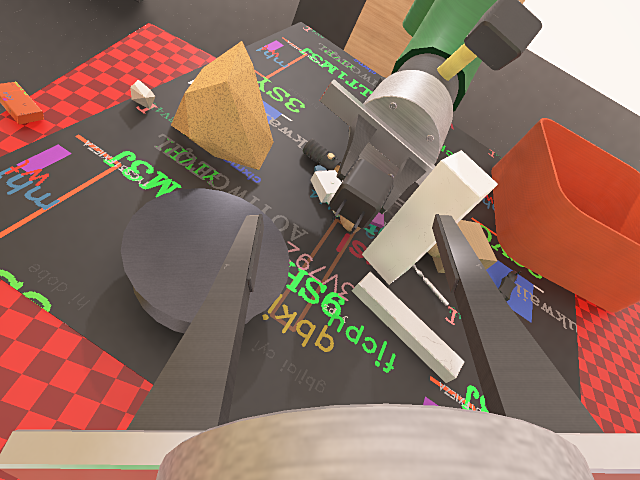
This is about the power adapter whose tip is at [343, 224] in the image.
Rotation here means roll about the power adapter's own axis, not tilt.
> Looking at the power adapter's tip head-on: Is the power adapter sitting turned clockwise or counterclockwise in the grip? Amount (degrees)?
counterclockwise, 8°
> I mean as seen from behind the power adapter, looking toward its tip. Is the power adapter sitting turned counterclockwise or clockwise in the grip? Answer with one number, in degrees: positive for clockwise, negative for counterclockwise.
8
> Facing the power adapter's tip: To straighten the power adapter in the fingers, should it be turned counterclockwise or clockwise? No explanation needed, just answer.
clockwise
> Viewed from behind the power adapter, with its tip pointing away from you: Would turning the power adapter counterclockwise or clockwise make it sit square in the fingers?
counterclockwise
